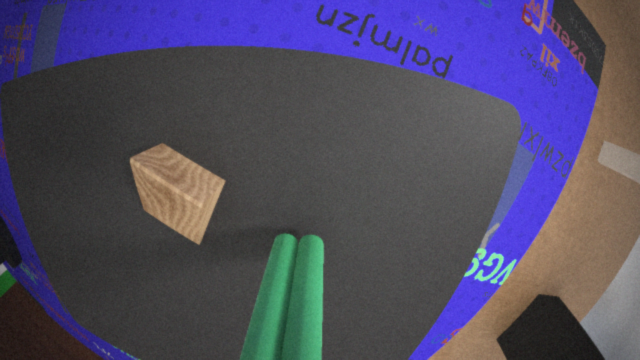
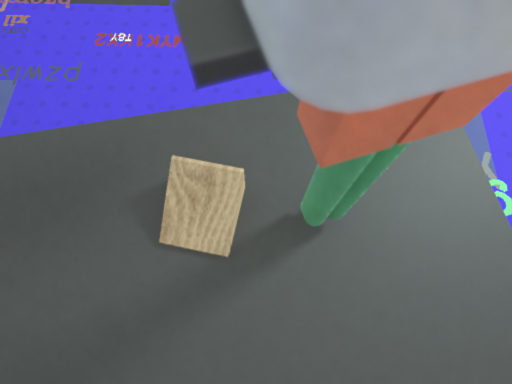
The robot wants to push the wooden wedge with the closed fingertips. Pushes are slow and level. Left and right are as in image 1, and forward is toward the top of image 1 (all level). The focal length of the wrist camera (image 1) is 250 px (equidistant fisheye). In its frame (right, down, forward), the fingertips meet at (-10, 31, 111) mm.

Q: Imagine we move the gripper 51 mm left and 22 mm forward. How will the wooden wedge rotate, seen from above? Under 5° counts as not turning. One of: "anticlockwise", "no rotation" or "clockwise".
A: no rotation

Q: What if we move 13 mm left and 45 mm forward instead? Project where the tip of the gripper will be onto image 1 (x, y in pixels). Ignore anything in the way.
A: (262, 150)

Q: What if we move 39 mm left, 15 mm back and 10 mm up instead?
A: (220, 280)

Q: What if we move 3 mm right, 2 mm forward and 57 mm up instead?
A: (292, 356)
